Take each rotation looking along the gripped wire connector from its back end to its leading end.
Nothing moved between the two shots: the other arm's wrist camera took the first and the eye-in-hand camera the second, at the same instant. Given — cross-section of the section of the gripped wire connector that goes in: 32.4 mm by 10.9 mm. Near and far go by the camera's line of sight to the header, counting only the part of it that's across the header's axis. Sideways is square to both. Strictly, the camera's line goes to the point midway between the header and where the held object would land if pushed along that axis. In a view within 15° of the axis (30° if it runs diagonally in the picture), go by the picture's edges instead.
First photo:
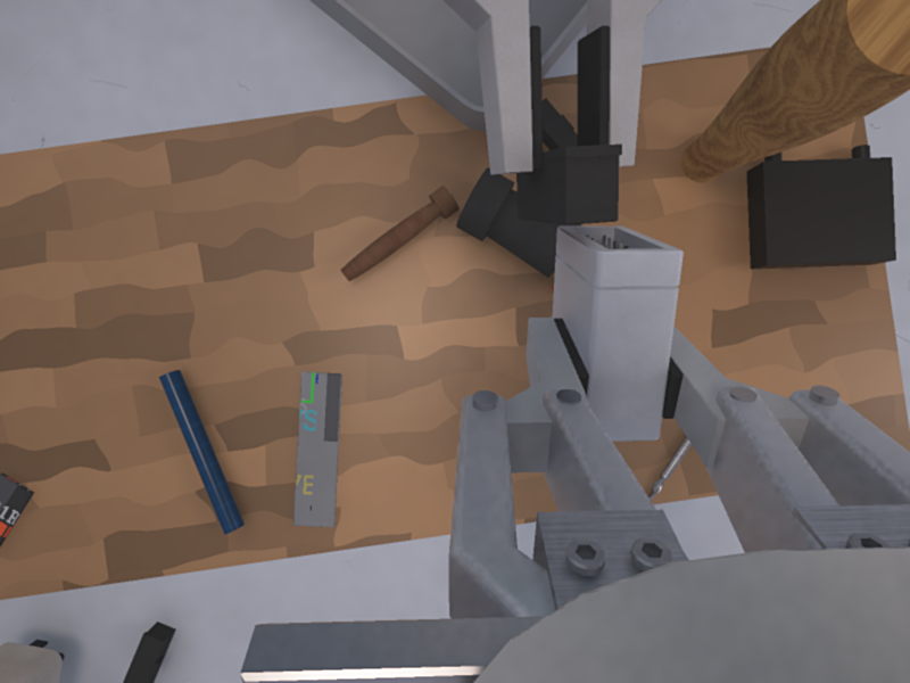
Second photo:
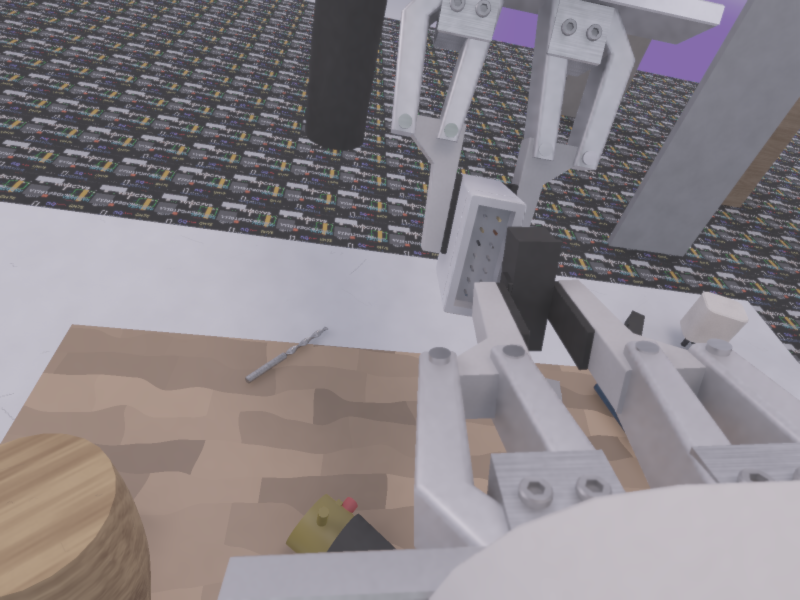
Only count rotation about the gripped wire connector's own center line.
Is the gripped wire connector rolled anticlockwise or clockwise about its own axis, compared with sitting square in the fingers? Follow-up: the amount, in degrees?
2 degrees clockwise
